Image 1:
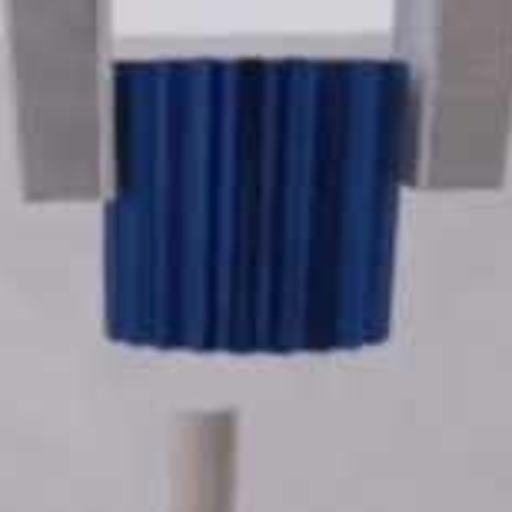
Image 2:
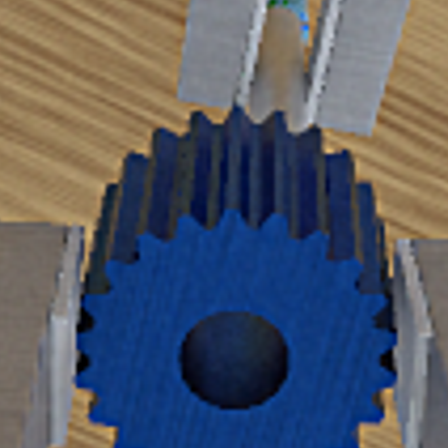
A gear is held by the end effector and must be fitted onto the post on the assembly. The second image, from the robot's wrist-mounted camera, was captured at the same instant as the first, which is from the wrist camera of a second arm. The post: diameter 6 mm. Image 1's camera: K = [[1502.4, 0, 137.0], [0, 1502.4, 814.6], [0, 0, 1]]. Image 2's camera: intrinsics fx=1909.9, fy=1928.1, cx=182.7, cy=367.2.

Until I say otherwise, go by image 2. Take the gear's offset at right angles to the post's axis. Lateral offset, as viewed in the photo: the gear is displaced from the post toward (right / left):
Left

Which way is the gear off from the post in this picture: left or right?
left

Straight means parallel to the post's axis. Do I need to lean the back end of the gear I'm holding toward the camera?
Yes.

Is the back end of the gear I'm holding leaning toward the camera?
No.
